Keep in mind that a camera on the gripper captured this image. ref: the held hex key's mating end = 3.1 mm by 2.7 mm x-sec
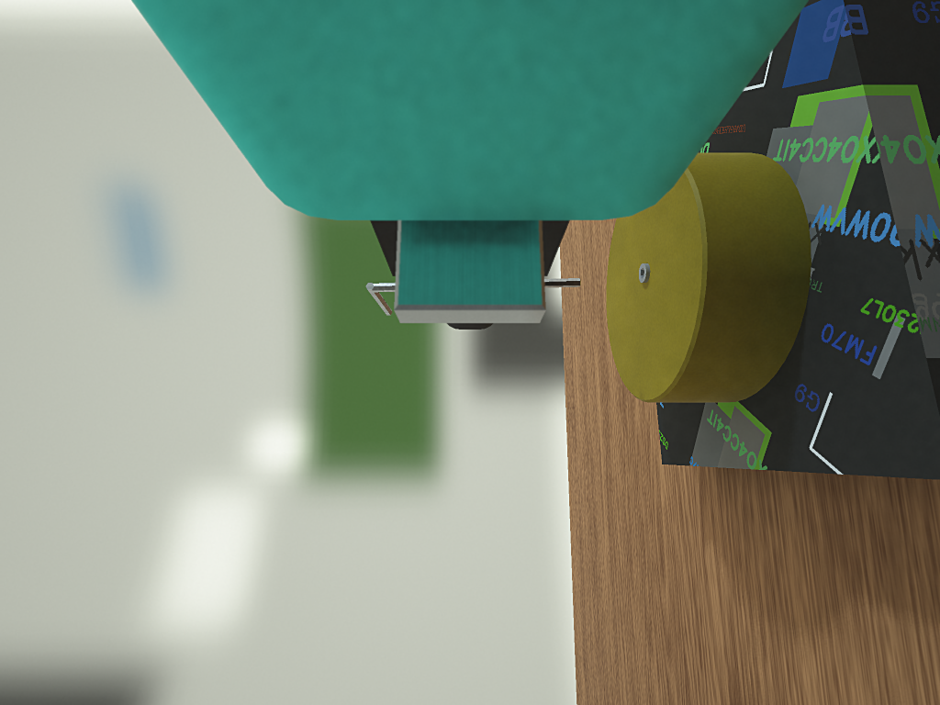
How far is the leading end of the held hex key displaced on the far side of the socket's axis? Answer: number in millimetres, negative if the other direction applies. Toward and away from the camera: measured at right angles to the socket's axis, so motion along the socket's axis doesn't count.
-3.4

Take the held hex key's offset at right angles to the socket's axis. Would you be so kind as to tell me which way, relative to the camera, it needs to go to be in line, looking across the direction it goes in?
Away from the camera

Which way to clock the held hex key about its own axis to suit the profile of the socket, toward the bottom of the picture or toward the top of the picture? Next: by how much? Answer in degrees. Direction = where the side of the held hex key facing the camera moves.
Unclear from this view: probably between 21 deg up and 31 deg down. I'd look again from closer, or from another side.

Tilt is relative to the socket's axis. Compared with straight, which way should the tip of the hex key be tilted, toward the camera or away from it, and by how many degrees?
Away from the camera, 4°

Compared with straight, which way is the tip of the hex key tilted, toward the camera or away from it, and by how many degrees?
Toward the camera, 4°

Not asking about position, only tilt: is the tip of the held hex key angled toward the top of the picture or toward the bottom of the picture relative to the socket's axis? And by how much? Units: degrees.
2 deg up

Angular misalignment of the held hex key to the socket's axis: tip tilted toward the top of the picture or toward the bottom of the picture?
up

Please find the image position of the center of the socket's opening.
(642, 273)

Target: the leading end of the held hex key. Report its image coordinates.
(580, 282)

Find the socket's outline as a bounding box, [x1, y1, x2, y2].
[640, 268, 644, 278]

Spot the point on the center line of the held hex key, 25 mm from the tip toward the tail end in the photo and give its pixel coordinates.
(507, 284)

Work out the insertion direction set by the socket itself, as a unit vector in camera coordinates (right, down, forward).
[1.00, 0.00, 0.00]

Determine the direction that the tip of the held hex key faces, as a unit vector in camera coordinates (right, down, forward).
[1.00, -0.02, -0.07]

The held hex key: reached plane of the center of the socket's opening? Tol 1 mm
no

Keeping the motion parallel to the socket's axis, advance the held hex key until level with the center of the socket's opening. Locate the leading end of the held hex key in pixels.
(645, 282)
